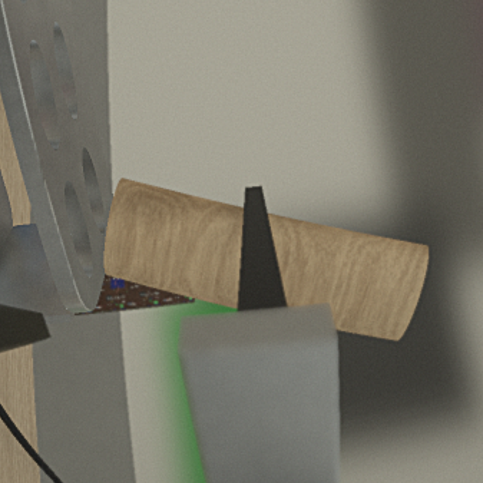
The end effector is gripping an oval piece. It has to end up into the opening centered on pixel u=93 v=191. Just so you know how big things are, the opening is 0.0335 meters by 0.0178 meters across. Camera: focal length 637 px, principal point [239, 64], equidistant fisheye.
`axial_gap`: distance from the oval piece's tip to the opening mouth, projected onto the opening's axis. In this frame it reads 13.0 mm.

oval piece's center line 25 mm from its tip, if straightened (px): [197, 216]
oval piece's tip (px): [114, 227]
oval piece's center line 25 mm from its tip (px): [196, 248]
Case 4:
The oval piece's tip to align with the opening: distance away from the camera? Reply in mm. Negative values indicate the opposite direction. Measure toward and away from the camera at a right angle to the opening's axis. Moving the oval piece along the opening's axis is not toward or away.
32.6
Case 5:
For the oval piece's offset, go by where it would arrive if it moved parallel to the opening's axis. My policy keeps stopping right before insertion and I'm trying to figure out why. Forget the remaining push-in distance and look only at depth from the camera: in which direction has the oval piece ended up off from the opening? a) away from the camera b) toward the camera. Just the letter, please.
b
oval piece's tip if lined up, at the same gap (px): [129, 187]
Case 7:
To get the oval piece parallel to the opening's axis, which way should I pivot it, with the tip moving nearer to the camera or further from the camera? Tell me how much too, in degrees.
2 degrees nearer
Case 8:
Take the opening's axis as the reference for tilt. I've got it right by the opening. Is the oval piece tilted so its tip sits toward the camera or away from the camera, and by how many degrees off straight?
Tip away from the camera, 2°
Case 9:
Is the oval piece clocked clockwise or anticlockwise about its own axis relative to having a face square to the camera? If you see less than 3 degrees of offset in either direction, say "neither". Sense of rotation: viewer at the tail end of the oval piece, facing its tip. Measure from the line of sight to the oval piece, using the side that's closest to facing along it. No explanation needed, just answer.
anticlockwise
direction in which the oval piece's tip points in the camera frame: [-0.97, -0.21, 0.09]
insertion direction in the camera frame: [-0.99, 0.16, -0.01]
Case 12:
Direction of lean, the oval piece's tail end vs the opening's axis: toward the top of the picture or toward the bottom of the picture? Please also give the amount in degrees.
22 degrees down
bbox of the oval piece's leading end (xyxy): [103, 177, 125, 274]
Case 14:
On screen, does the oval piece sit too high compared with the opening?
No
